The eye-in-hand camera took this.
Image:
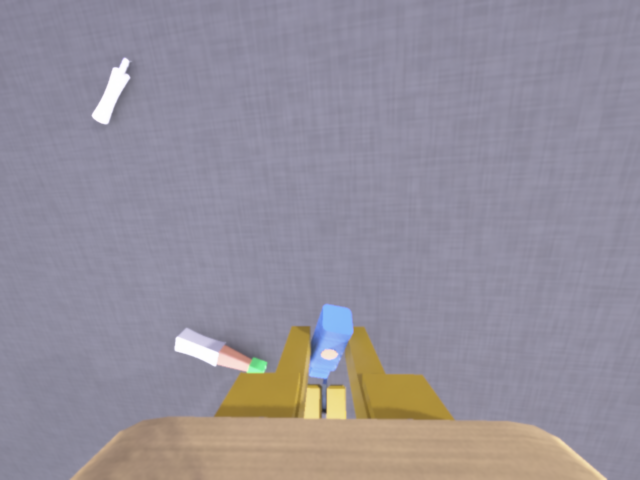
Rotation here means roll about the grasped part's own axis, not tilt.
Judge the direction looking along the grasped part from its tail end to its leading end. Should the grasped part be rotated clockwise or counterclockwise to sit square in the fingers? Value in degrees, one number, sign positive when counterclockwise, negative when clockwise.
0
